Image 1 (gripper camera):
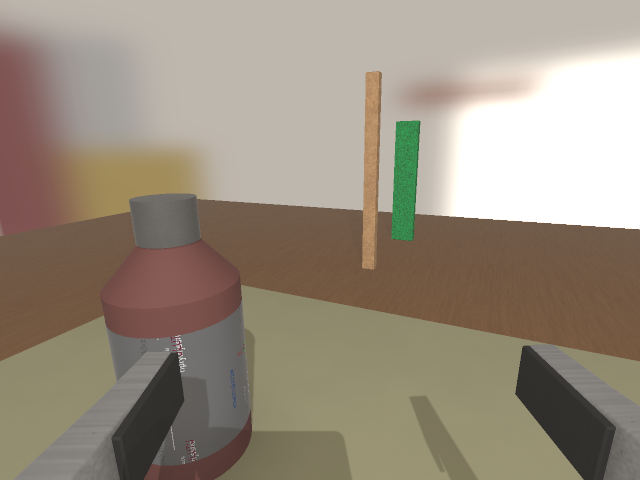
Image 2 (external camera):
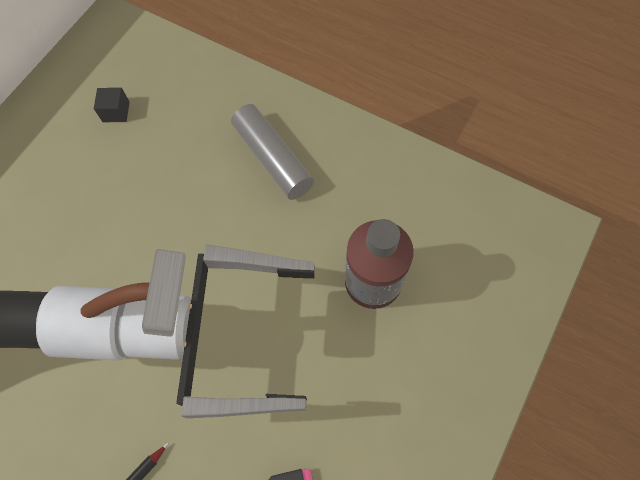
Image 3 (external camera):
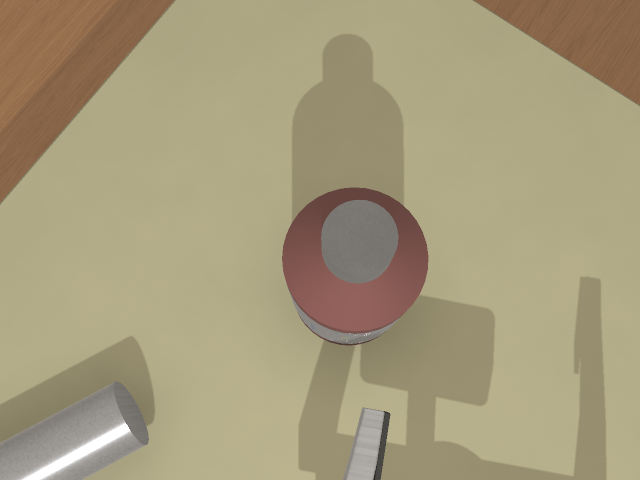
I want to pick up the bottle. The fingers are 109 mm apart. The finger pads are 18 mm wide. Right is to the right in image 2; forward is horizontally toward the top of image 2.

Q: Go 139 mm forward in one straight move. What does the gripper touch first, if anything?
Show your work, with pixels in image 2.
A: Path of the gripper's tip: [310, 334] to [311, 193]
Height above the table: 83 mm to 83 mm
Nothing is in the way.
Answer: Nothing
